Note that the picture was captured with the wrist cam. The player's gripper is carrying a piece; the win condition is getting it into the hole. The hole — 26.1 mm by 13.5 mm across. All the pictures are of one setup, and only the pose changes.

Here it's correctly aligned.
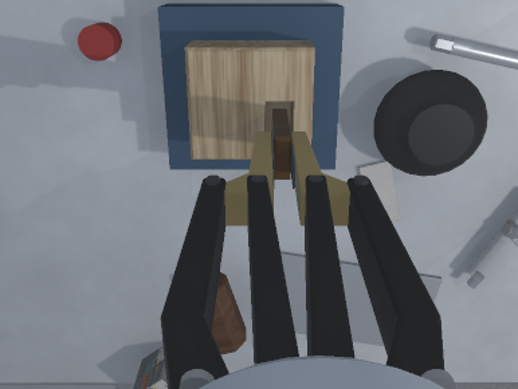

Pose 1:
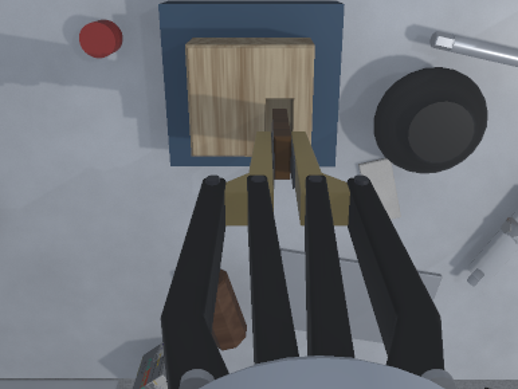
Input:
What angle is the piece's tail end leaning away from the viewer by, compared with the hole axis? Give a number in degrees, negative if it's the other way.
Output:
0
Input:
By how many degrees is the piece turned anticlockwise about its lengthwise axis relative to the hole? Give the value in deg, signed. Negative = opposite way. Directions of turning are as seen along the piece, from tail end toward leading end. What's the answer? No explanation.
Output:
0
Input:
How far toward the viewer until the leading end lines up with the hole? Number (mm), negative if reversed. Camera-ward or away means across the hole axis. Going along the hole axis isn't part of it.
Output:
1
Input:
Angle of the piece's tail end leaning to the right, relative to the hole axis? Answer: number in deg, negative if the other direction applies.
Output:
0
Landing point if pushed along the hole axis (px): [279, 125]

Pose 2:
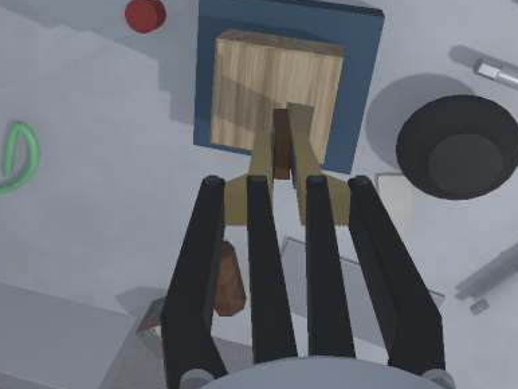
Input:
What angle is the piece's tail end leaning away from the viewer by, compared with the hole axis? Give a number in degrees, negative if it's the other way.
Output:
-8
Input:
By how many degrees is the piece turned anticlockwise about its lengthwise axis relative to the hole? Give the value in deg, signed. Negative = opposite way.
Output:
4
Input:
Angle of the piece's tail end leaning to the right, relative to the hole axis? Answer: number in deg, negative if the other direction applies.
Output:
9
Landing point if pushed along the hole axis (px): [280, 123]

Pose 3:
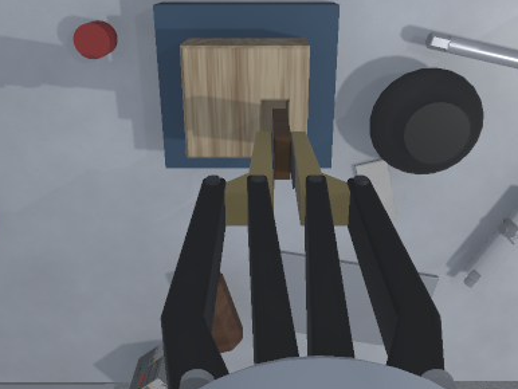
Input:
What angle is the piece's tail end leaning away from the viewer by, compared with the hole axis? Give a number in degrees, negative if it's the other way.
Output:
0
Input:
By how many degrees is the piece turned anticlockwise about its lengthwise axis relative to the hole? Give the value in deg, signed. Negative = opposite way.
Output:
0
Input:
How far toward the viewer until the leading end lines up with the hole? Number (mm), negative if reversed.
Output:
1
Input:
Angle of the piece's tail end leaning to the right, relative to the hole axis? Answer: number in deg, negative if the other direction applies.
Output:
0
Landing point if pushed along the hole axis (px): [279, 126]

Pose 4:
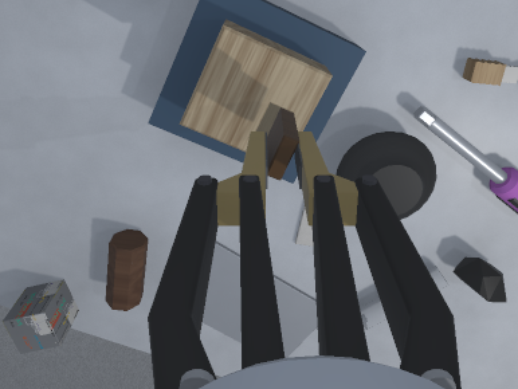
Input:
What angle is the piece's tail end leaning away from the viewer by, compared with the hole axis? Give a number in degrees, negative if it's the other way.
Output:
-1
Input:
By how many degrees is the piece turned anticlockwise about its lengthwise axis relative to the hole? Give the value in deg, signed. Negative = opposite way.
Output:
2
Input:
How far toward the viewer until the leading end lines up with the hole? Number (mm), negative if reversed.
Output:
-6
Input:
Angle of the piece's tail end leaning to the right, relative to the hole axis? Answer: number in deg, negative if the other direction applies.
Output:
-1
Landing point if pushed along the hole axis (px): [277, 117]

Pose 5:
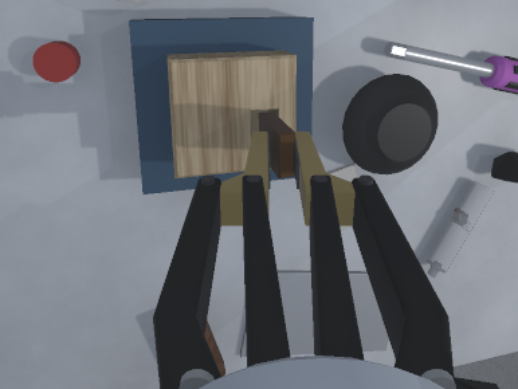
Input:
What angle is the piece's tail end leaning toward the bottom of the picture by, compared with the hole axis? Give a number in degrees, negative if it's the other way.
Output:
0
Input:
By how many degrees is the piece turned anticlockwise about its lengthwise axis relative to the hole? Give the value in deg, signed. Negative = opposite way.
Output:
0
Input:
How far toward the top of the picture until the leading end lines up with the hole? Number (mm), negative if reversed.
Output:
-3
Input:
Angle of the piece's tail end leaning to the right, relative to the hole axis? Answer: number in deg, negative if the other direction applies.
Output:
0
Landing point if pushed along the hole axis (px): [265, 130]

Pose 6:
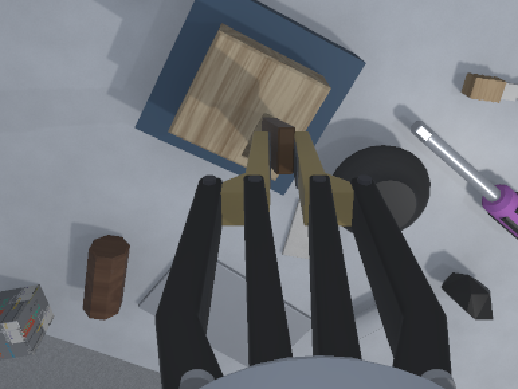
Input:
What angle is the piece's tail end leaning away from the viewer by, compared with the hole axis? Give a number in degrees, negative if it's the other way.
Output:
-14
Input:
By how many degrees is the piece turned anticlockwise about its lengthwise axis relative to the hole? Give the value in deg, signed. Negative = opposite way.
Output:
25
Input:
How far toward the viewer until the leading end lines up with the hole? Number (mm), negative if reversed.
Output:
-3
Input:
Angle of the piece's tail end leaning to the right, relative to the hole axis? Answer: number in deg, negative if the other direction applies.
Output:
10
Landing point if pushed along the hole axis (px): [267, 134]
